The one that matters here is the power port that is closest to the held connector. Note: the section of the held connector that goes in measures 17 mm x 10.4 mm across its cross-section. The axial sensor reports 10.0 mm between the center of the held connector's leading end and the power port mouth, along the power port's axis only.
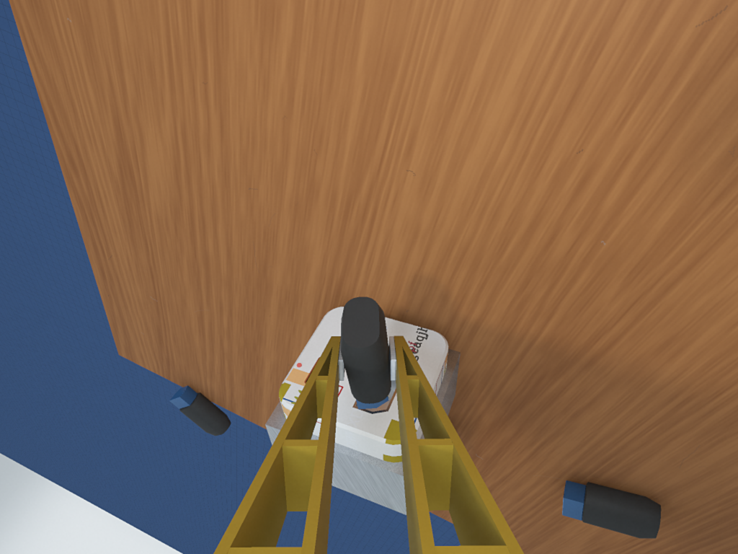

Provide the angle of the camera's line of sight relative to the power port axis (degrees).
34°
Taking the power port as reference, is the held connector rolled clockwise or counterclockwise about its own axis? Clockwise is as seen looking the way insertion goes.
counterclockwise
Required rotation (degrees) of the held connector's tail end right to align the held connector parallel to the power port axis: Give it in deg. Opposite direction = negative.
3
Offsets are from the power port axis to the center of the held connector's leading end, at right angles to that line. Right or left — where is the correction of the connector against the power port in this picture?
Right
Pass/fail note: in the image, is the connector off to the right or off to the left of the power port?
Off to the left
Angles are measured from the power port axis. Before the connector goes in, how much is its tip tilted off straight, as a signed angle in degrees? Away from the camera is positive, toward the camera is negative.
+7°
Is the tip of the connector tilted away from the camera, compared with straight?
Yes
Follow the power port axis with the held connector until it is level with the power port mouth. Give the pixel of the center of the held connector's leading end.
(374, 401)
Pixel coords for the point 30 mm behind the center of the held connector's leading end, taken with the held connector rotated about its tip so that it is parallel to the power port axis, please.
(369, 329)
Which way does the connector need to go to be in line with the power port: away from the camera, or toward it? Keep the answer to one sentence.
It needs to go away from the camera.
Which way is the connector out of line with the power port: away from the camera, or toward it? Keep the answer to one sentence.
It is out of line toward the camera.
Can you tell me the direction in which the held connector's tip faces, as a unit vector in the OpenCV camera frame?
[0.10, 0.63, 0.77]
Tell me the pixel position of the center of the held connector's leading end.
(373, 385)
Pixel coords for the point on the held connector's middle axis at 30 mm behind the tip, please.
(364, 339)
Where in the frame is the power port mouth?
(378, 391)
